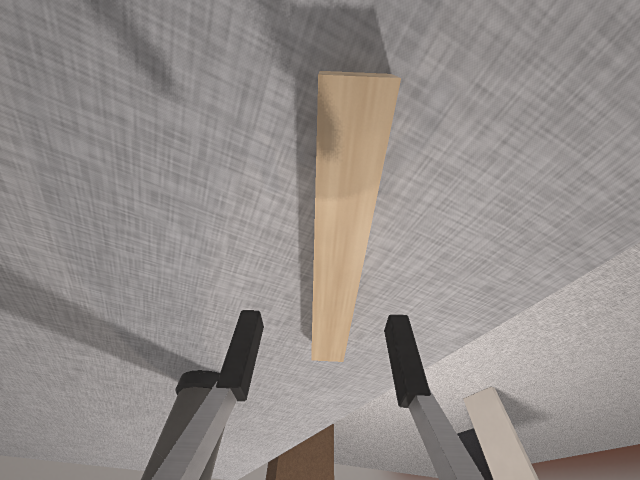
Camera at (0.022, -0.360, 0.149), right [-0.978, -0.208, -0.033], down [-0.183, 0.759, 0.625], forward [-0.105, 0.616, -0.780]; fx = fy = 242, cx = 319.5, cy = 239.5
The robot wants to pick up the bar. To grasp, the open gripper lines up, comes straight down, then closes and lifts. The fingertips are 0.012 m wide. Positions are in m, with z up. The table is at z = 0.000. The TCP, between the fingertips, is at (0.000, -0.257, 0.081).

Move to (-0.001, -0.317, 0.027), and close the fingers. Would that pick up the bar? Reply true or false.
false

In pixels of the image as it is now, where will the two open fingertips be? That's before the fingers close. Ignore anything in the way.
(294, 163) and (412, 165)
